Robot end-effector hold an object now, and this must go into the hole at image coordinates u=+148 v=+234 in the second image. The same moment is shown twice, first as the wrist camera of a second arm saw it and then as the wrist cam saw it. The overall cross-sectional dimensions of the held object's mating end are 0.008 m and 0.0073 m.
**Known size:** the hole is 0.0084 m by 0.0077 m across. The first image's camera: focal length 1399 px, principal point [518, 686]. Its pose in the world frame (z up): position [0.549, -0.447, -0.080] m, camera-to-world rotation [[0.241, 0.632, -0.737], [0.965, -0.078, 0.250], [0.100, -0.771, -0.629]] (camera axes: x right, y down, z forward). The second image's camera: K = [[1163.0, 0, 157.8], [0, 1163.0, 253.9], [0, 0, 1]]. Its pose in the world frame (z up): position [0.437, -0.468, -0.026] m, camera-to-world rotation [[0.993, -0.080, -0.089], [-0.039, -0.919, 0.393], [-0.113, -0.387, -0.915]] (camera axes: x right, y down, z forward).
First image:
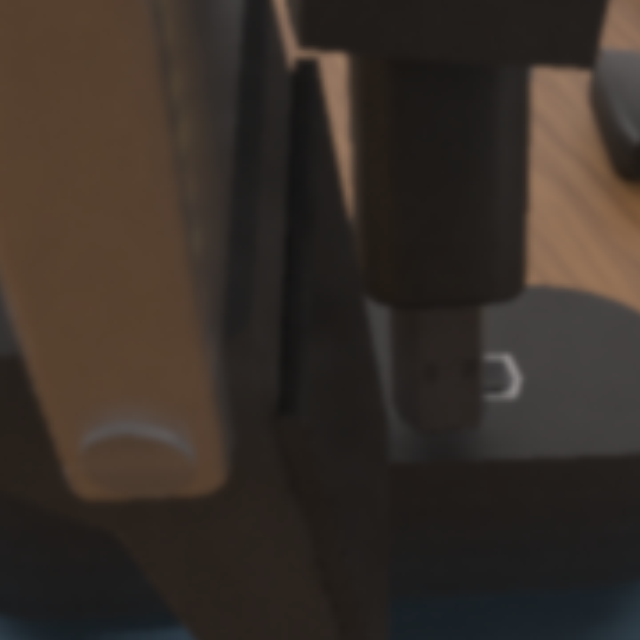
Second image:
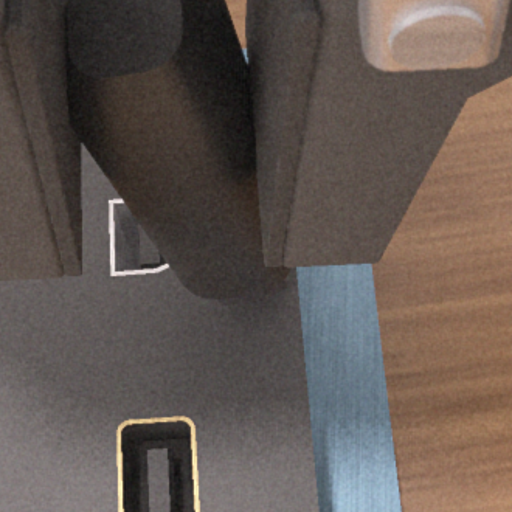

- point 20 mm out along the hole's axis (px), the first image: [491, 177]
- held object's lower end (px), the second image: [252, 267]

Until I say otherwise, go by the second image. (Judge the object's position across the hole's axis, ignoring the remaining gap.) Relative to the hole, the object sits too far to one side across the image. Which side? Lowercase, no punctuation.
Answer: right

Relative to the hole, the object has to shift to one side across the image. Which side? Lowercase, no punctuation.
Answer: left
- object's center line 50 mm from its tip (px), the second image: [135, 35]

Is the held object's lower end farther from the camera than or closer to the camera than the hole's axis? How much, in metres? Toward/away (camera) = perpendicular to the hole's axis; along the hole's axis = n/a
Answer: closer, 0.007 m

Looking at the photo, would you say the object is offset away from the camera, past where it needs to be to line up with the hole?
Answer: No
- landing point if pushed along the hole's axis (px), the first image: [439, 434]
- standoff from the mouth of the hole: 0.002 m
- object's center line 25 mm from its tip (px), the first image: [439, 131]

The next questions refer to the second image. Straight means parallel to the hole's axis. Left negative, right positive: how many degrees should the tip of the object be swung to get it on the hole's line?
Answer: -8°

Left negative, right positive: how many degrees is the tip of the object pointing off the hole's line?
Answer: 8°
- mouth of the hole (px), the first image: [473, 376]
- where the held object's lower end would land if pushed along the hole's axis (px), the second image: [253, 274]
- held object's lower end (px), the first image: [441, 416]
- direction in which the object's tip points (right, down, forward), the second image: [0.23, 0.33, 0.91]

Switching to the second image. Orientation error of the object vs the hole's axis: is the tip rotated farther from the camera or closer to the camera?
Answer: farther
